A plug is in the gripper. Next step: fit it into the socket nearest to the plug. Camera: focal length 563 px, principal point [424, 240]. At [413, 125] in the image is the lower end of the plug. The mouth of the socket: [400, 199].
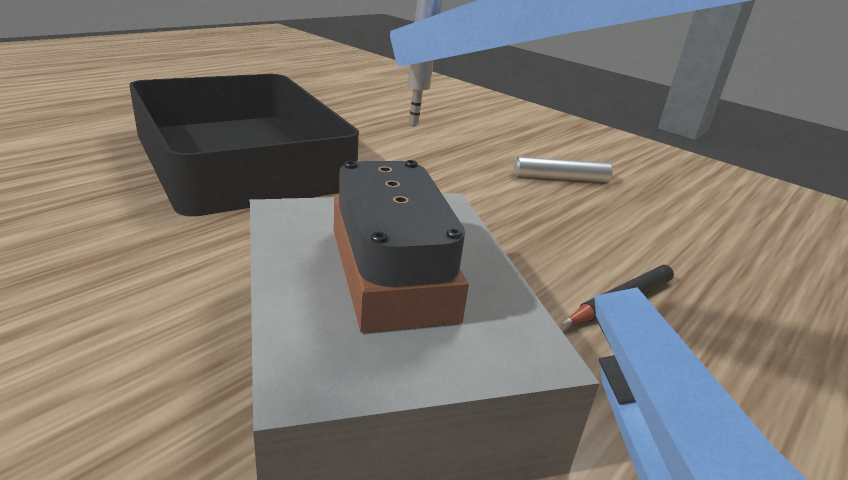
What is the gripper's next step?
Tilt the plug's rear end 2° left, pivoting on its lower end. Move the plug 2.3 mm left and 2.0 mm away from the camera. Then push it straight in.
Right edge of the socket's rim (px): [406, 200]
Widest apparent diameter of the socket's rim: 11 px
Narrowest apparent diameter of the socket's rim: 5 px
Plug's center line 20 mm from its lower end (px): [420, 69]
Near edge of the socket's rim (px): [400, 202]
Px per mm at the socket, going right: 2.6
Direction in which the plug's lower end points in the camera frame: [-0.13, 0.85, 0.52]
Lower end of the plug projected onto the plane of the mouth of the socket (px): [406, 202]
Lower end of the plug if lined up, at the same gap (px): [407, 122]
